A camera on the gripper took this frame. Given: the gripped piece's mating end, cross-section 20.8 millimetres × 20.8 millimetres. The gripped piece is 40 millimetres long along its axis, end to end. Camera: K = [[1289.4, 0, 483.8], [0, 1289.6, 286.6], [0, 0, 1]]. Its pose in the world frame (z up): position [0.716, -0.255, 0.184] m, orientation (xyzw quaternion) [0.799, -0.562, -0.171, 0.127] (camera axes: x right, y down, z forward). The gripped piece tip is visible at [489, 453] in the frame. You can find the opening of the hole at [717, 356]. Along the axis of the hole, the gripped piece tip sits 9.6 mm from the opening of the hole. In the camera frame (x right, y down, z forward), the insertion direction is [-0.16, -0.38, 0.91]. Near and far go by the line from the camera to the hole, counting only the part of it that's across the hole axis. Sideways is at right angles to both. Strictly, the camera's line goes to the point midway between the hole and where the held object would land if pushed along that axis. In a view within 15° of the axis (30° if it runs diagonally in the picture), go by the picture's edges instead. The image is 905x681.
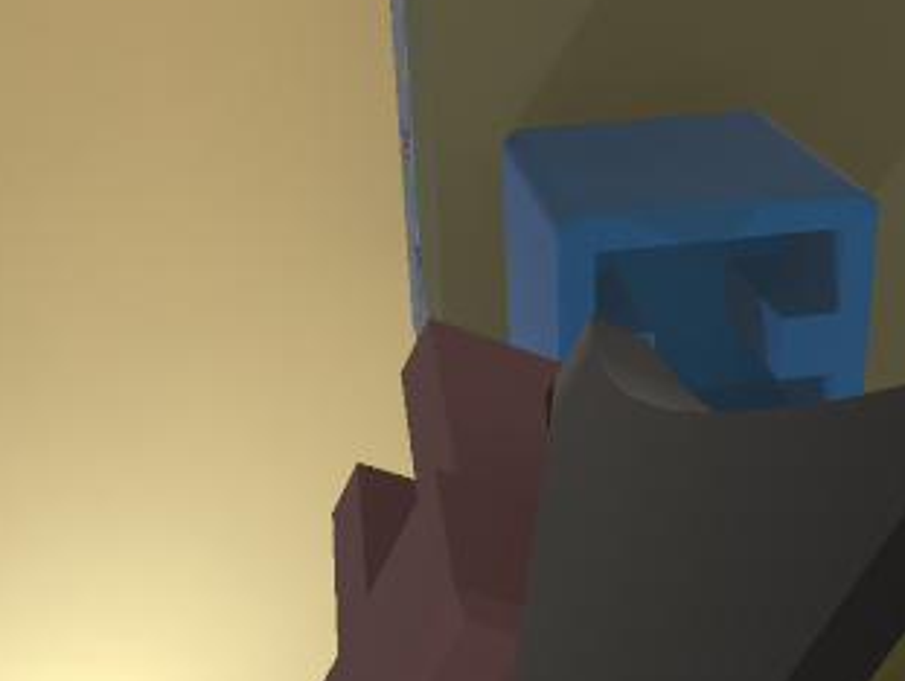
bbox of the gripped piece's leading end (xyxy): [341, 320, 638, 570]
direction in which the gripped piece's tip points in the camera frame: [-0.13, -0.46, 0.88]
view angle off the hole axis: 32 degrees
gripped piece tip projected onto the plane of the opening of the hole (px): [473, 401]
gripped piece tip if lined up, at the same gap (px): [752, 403]
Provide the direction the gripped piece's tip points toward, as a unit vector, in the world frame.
[-0.01, 0.27, -0.96]
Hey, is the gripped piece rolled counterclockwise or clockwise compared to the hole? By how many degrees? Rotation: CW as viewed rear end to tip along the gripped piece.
27 degrees clockwise
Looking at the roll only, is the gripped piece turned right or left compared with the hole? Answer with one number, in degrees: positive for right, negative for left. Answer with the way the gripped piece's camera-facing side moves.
27
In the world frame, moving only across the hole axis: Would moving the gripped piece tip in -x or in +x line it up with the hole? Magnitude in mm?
9.7 mm +x
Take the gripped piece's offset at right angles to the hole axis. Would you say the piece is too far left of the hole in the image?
Yes
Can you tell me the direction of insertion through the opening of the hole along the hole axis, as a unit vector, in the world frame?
[-0.10, 0.27, -0.96]
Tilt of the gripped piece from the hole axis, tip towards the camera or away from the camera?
towards
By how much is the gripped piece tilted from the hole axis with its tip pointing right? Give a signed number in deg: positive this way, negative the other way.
4
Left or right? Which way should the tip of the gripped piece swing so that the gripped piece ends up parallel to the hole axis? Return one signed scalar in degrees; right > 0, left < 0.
-4
